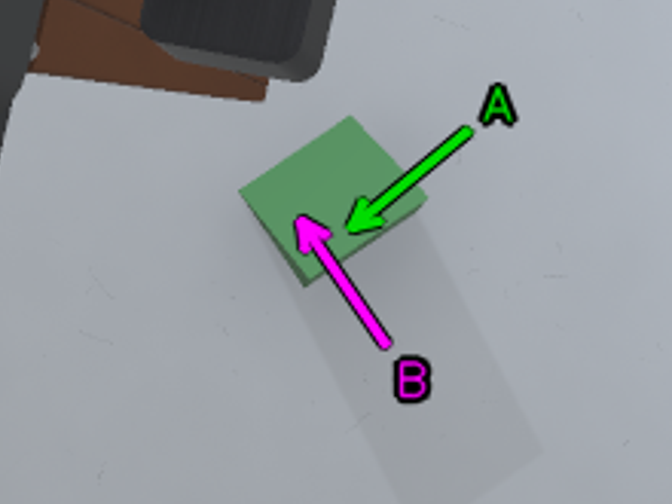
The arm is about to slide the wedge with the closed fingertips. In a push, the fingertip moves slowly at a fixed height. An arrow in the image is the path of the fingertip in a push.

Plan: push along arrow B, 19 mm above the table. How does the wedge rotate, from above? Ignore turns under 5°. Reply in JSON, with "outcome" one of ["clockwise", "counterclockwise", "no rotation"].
{"outcome": "clockwise"}
